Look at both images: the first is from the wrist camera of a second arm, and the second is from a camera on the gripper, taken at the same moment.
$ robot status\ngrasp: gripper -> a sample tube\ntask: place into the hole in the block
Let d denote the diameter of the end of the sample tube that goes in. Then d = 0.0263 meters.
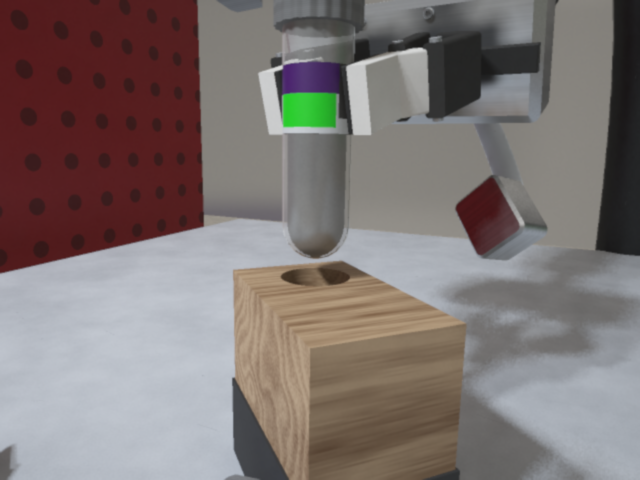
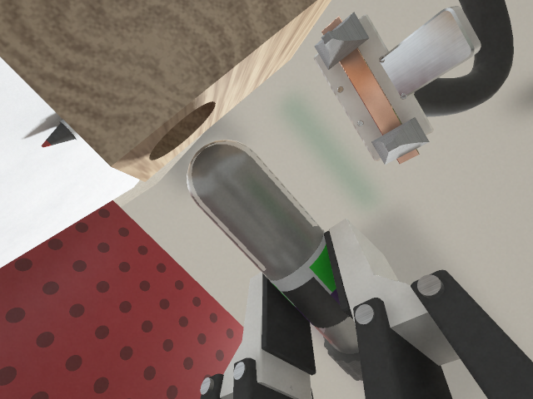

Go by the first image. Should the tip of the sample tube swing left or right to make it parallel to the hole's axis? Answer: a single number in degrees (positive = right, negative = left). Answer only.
0
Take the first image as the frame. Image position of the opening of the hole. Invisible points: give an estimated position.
(315,276)
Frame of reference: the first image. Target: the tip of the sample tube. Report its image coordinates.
(315,257)
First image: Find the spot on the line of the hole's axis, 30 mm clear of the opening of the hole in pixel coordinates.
(316,201)
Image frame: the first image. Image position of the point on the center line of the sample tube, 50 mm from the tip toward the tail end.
(317,128)
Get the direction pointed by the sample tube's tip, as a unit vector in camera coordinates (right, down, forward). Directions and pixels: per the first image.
[-0.02, 0.98, 0.19]
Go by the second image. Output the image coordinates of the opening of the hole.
(183,131)
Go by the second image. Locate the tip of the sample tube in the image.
(200,150)
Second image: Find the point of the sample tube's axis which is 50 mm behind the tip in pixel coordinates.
(297,256)
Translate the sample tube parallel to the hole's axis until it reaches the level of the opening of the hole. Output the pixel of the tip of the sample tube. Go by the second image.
(183,131)
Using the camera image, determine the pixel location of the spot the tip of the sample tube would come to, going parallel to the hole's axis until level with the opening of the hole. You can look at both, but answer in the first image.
(315,276)
